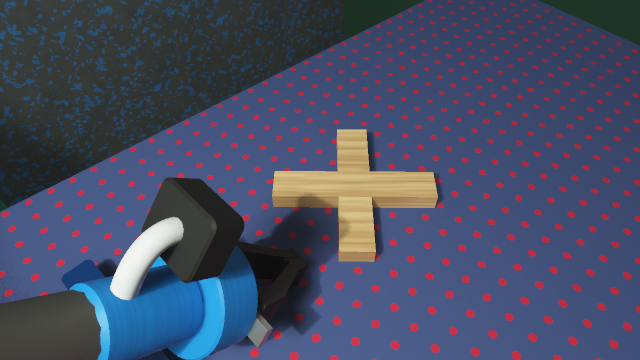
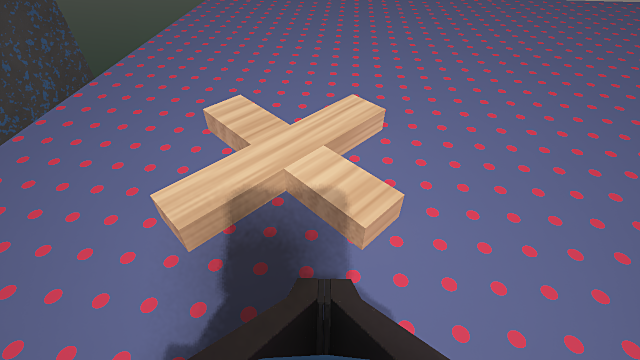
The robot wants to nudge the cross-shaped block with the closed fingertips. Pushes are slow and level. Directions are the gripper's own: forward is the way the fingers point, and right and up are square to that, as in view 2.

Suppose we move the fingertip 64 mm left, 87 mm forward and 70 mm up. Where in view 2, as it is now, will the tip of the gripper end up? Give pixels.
[227, 135]

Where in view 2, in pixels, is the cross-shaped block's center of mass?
[288, 156]

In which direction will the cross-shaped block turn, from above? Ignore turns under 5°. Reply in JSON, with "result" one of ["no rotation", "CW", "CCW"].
{"result": "CW"}
